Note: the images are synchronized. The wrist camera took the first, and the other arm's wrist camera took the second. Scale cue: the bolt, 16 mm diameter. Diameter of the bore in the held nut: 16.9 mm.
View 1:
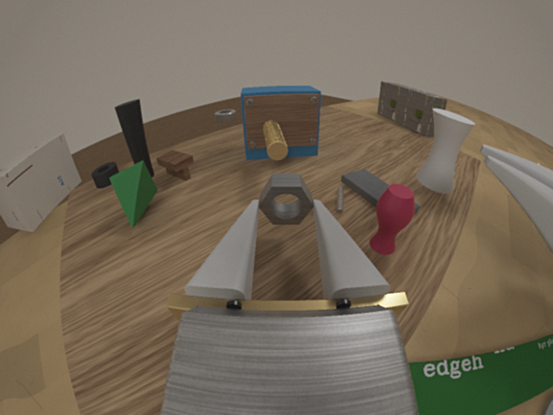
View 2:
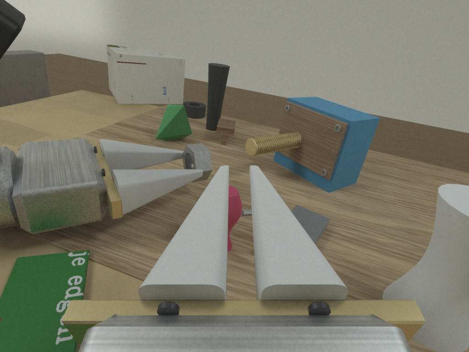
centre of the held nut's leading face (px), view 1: (285, 192)
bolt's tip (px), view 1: (277, 151)
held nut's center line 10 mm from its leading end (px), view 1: (286, 203)
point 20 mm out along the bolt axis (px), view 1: (281, 162)
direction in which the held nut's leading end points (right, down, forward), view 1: [0.00, -0.62, 0.79]
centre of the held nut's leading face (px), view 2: (204, 161)
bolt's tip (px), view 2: (250, 147)
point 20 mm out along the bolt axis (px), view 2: (232, 150)
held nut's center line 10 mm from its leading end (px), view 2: (193, 163)
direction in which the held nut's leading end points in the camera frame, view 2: [0.86, -0.14, 0.49]
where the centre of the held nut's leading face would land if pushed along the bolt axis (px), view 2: (249, 153)
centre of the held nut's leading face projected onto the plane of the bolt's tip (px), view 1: (277, 158)
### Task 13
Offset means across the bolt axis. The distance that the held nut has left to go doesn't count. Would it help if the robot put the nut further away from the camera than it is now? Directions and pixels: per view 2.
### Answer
No
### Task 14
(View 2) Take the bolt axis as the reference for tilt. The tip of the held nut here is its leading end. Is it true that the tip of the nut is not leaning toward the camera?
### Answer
No
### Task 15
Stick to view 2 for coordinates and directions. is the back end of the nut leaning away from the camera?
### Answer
yes
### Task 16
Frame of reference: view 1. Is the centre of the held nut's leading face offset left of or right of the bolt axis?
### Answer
left
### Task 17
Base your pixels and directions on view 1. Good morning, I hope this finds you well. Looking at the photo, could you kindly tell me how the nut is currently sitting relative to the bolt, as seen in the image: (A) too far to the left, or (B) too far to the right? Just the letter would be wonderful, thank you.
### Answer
A
